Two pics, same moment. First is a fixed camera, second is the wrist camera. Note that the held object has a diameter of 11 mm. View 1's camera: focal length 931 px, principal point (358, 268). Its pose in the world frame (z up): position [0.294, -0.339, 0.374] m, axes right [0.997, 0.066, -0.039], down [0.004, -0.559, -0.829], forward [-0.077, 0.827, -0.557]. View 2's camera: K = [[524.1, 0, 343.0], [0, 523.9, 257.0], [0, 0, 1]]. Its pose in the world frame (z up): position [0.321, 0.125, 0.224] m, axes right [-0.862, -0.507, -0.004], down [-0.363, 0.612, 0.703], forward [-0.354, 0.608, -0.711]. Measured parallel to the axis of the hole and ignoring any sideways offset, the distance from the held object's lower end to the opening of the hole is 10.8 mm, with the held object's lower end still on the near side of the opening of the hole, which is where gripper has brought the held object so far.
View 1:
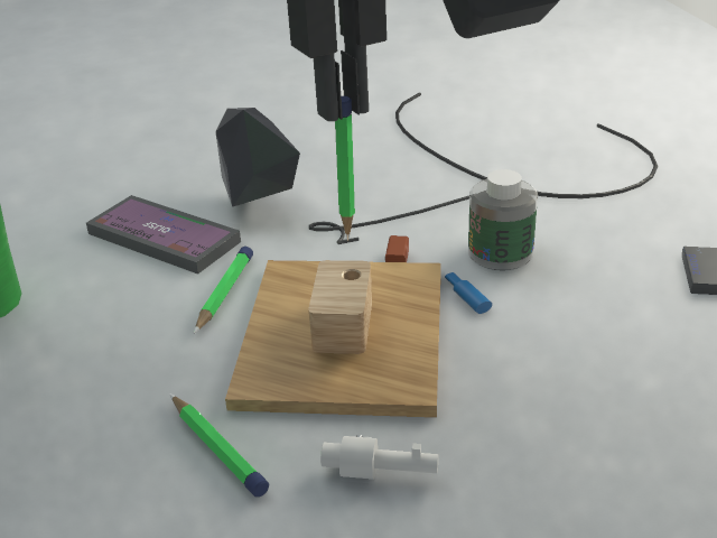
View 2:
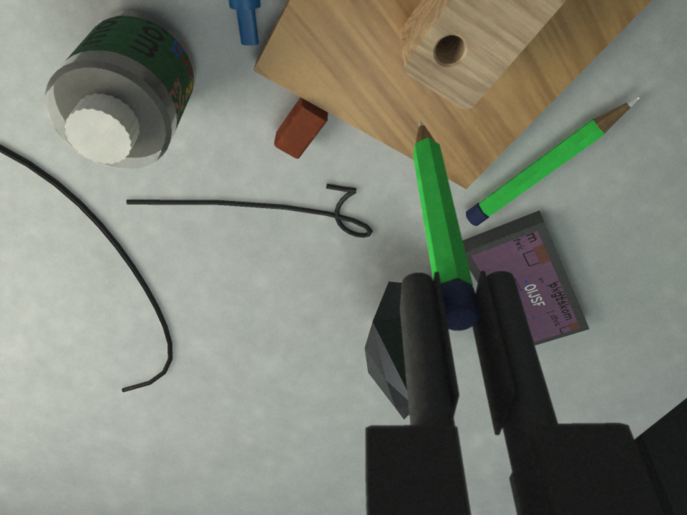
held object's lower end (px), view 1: (348, 239)
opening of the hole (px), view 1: (351, 274)
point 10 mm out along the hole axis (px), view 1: (350, 262)
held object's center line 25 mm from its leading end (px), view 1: (346, 208)
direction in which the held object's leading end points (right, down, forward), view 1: [0.03, 0.82, 0.57]
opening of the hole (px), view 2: (450, 50)
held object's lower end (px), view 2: (420, 122)
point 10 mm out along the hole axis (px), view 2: (454, 61)
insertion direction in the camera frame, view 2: [0.00, -0.70, 0.71]
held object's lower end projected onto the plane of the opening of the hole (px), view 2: (418, 108)
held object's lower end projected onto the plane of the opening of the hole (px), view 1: (348, 252)
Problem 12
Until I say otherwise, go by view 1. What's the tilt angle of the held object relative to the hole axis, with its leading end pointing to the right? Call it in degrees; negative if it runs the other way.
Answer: -1
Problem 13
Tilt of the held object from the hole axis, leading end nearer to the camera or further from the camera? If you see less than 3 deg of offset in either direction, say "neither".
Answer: neither
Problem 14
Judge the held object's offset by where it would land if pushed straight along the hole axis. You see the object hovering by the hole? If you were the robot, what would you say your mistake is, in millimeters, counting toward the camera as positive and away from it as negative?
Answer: -27 mm
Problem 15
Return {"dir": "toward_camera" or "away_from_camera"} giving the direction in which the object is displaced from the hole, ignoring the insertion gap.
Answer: {"dir": "away_from_camera"}
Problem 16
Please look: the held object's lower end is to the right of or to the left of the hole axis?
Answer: left
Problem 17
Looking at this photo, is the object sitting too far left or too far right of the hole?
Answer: It's sitting too far left.
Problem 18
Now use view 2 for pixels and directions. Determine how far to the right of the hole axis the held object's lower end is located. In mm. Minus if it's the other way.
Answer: -18
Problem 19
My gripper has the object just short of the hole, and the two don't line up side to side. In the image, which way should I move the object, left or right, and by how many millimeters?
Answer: Right, 18 mm
